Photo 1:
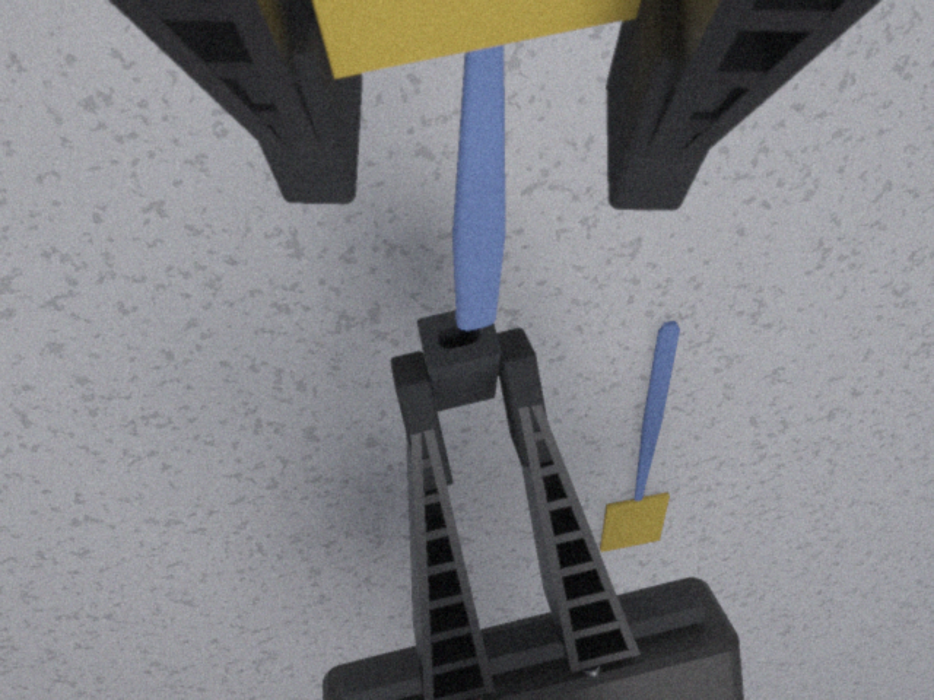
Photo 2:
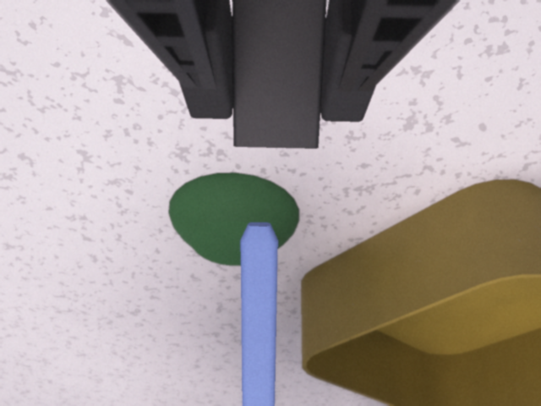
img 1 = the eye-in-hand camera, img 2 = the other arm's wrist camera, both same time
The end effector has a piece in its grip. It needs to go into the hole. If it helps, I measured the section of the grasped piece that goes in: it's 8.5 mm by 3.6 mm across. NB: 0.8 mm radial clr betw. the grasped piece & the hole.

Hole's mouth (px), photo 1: [458, 336]
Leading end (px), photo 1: [476, 323]
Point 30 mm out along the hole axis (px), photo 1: [456, 297]
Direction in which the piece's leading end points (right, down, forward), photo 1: [0.00, 0.21, 0.98]
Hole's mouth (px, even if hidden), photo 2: [276, 138]
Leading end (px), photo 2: [259, 224]
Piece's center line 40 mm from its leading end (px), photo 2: [258, 369]
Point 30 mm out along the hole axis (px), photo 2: [273, 259]
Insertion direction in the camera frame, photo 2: [0.02, -0.91, -0.41]
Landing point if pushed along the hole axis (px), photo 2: [260, 142]
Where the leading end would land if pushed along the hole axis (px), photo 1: [475, 346]

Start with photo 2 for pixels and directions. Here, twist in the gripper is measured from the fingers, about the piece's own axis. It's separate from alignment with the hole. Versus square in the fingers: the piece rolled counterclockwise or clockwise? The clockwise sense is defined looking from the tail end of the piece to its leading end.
Counterclockwise

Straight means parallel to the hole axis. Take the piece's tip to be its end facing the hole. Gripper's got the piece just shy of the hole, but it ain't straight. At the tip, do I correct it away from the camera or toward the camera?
Toward

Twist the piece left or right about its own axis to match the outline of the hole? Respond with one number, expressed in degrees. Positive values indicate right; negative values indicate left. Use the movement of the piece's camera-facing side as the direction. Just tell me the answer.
-1

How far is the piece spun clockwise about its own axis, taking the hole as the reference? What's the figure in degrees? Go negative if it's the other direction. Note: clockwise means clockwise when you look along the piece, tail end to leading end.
1

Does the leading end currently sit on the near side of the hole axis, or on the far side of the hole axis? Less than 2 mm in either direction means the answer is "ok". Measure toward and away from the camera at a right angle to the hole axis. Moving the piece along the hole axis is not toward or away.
Near side

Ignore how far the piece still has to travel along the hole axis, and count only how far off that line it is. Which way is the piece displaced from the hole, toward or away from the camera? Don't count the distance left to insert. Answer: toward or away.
toward
